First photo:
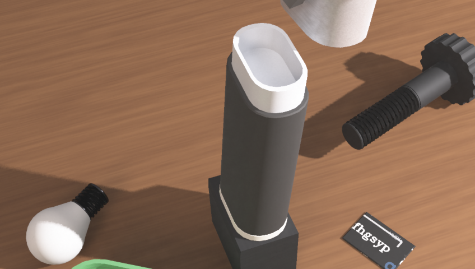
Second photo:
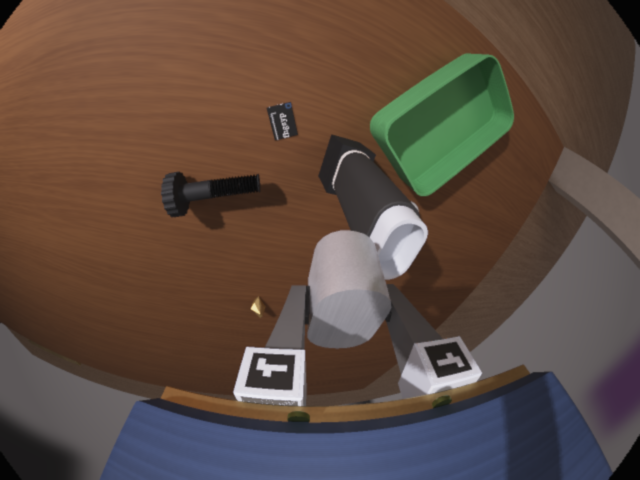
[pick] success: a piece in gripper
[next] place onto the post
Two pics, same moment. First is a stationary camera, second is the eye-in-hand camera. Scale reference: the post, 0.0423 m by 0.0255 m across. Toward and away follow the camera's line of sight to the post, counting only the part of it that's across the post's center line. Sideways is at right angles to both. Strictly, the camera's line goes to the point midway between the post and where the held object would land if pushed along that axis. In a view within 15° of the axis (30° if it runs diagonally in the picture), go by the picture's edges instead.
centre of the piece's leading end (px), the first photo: [323, 15]
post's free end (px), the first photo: [269, 55]
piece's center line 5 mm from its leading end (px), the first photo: [325, 6]
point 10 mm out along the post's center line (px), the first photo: [271, 39]
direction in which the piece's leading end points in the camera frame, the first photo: [-0.10, 0.69, 0.72]
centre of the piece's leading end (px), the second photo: [340, 267]
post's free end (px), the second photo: [398, 252]
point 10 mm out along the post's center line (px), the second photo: [405, 264]
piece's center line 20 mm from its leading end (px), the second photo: [344, 298]
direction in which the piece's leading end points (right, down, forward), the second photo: [0.00, -0.63, 0.78]
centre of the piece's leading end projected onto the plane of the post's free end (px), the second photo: [339, 261]
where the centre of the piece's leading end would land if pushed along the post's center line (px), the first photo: [321, 22]
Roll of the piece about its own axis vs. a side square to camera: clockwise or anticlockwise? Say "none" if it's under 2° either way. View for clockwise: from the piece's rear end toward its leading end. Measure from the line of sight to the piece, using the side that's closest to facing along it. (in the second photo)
clockwise
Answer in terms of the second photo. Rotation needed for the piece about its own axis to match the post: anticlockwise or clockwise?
clockwise
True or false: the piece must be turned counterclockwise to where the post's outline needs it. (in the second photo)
False
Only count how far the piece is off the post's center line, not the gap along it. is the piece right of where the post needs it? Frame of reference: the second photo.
no
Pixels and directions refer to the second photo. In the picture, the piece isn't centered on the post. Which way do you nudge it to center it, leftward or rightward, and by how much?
Rightward, 31.6 mm
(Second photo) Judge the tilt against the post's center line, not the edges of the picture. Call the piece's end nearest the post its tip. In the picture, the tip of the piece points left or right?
right
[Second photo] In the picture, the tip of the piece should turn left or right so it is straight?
left
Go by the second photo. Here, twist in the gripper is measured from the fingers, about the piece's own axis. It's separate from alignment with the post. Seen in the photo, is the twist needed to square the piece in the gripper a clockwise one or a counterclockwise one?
It's a counterclockwise twist.
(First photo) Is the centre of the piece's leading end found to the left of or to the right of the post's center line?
right
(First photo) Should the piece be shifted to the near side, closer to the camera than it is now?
Yes
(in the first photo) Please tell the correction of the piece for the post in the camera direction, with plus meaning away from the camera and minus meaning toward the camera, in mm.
-26.3 mm
